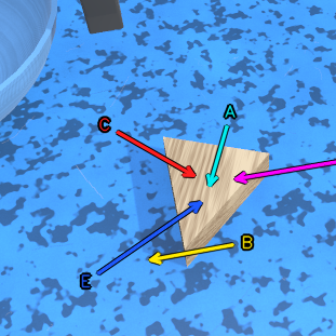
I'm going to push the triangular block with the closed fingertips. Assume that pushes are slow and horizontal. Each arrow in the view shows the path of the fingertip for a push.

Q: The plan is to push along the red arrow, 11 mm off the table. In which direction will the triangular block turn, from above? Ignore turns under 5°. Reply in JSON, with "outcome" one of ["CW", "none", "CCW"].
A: {"outcome": "CW"}
